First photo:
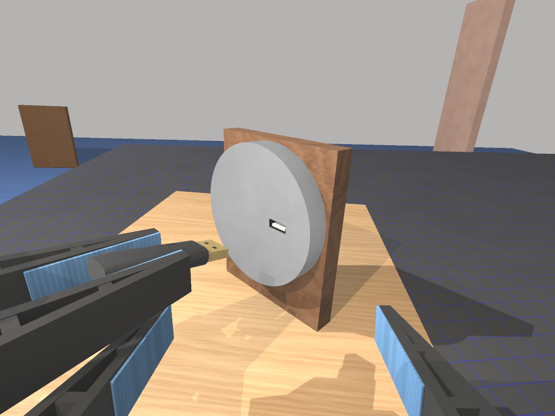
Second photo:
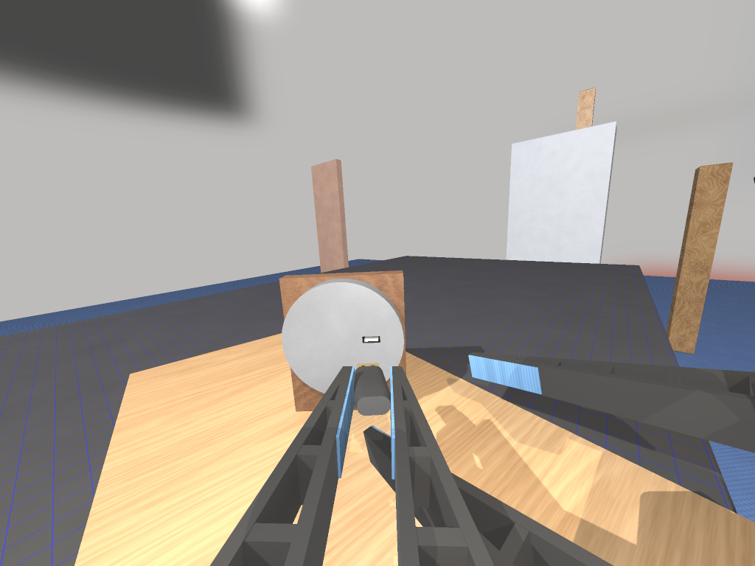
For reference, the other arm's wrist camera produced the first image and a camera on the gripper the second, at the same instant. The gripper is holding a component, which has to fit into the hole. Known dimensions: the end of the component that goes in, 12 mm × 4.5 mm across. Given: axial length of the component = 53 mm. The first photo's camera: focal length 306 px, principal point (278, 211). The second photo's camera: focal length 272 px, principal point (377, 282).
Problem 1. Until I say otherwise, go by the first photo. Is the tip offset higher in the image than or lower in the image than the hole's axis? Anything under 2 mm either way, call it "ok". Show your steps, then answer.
Tip at (219, 248), hole at (277, 226)
Gap along the axis ≈ 37.9 mm
Pushed straight in, it lands at (277, 225)
Its miss has a component of 0.3 px toward the top of the picture
Scale that way ≈ 1.86 px/mm
Offset = 0.3 / 1.86 = 0.2 mm
Answer: ok

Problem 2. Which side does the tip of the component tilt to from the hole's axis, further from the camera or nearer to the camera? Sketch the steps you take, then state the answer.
If it were straight, the component would be seen about 60° from end-on
It's seen about 47° from end-on
Its tail end leans 60 - 47 = 13° nearer to the camera, so its tip points further from the camera
Answer: further

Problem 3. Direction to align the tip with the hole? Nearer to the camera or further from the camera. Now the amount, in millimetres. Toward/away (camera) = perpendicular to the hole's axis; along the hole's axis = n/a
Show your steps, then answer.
The first photo: tip at (219, 248), hole at (277, 226)
The second photo: tip at (367, 367), hole at (371, 339)
Let g be the gap along the axis, d the offset away from the first photo's camera, and s the offset downward in the first photo
s ≈ -0.2 mm
In the first photo it looks 28.4 mm out along the axis: 0.75 g + 0.66 d = 28.4
In the second photo it looks 0.0 mm across the axis (right is positive): -0.72 d + 0.69 s = 0.0
Solving: g = 38.0 mm, d = -0.2 mm
Answer: further, 0.2 mm

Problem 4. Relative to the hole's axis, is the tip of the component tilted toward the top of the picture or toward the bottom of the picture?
down
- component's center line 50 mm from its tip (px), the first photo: (105, 269)
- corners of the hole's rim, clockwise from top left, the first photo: (269, 218), (286, 225), (285, 234), (269, 226)
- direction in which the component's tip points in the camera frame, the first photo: [0.57, -0.04, 0.82]
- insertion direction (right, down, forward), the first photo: [0.70, -0.24, 0.68]
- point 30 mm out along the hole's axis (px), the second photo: (368, 360)
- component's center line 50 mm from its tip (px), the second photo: (373, 402)
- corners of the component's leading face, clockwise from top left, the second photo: (356, 363), (378, 362), (378, 371), (356, 371)
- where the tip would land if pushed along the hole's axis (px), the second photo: (371, 339)

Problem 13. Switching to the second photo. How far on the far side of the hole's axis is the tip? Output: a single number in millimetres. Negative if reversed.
-0.2
